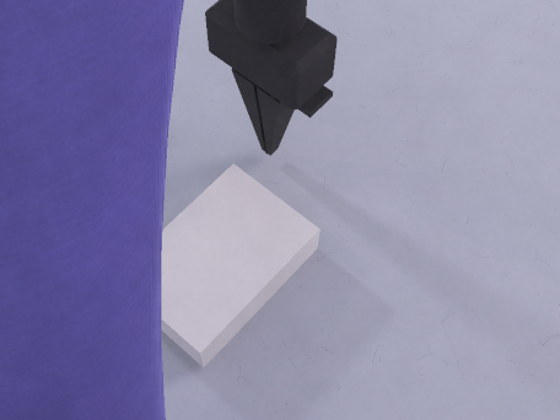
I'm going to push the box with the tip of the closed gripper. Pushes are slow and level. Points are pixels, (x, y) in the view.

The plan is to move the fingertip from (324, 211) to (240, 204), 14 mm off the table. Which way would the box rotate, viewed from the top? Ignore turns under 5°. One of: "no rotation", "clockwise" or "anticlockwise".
anticlockwise
